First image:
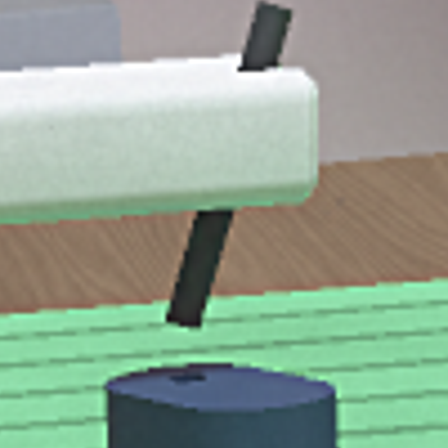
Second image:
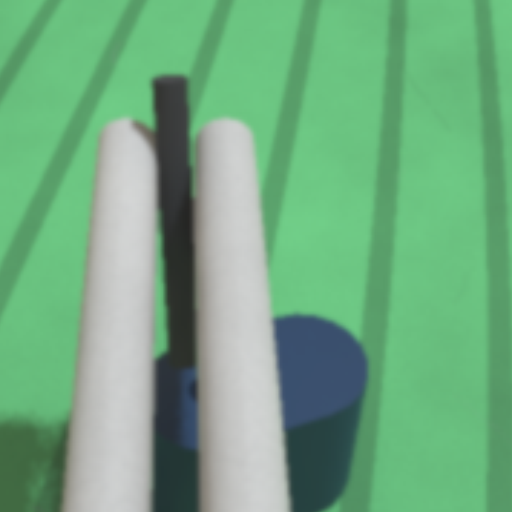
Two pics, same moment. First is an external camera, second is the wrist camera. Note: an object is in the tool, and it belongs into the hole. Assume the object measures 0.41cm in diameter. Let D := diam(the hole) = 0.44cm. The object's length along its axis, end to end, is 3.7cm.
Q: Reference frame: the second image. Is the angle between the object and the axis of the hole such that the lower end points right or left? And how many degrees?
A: right, 1°
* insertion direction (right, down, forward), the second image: [0.03, 0.75, 0.66]
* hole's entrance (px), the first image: (187, 378)
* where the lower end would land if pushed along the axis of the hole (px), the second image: (185, 388)
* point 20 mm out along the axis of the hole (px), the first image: (177, 201)
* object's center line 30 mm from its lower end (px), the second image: (172, 134)
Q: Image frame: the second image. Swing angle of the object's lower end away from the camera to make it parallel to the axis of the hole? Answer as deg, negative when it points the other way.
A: 21
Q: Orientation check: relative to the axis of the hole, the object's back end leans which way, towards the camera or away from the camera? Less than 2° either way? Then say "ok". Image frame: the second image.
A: away
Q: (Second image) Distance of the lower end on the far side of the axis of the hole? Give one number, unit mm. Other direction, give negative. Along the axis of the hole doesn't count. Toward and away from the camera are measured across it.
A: 0
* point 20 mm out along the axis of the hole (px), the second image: (203, 285)
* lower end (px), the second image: (184, 361)
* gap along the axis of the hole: 6 mm
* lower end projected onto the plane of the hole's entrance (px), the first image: (184, 374)
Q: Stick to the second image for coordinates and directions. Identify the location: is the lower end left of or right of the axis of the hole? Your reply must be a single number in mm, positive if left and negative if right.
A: 3
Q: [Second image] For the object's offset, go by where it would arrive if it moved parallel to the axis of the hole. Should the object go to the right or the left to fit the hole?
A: It should go to the right.
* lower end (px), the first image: (182, 325)
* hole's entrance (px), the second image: (205, 389)
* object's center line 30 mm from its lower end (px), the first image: (258, 64)
